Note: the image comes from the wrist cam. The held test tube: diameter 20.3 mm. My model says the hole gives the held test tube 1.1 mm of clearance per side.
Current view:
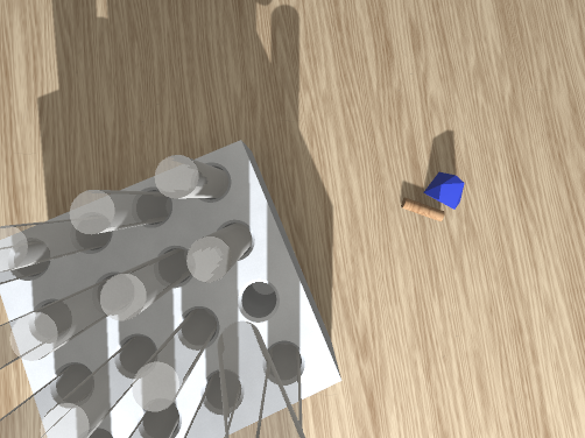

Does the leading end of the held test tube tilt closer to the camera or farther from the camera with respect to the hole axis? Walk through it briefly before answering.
Leading end at (239, 343)
50 mm back along its center line: (255, 405)
If it were straight, that would be at (214, 412)
The difference has a component of 16.9 px closer to the camera
At about 3.4 px/mm, that's 16.9 / 3.4 = 5.0 mm
Its back end leans asin(5.0 / 50) = 6° that way, so its leading end points farther from the camera
So: Farther

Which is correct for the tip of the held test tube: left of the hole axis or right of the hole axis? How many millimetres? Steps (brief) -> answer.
Leading end at (239, 343), hole at (258, 300)
Gap along the axis ≈ 57.6 mm
Pushed straight in, it lands at (254, 304)
Its miss has a component of 3.2 px left
Scale that way ≈ 1.58 px/mm
Offset = 3.2 / 1.58 = 2.0 mm
So: 2.0 mm left

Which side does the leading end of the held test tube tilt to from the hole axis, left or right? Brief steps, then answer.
Leading end at (239, 343)
50 mm back along its center line: (255, 405)
If it were straight, that would be at (214, 412)
The difference has a component of 37.2 px right
At about 3.14 px/mm, that's 37.2 / 3.14 = 11.8 mm
Its back end leans asin(11.8 / 50) = 14° that way, so its leading end points left
So: Left

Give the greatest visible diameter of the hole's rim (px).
37

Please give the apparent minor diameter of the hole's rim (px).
35

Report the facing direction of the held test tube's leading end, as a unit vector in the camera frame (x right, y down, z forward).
[-0.28, 0.12, 0.95]

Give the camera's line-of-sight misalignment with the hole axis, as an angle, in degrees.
17

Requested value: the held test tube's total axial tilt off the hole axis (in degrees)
15
